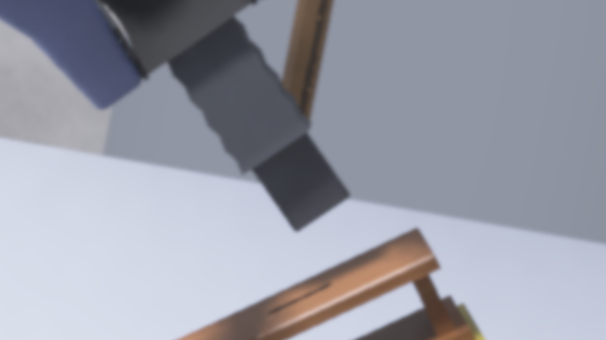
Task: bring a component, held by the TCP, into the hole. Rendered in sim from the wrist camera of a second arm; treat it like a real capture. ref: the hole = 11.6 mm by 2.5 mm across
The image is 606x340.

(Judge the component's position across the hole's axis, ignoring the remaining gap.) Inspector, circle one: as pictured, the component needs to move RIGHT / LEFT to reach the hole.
Left
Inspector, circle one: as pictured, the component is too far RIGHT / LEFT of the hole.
Right
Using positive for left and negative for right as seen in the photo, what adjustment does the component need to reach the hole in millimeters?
+9 mm
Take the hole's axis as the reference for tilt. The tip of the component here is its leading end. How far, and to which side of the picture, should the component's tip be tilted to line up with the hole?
9° to the left
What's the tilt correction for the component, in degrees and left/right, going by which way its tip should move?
9° left
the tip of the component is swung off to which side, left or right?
right
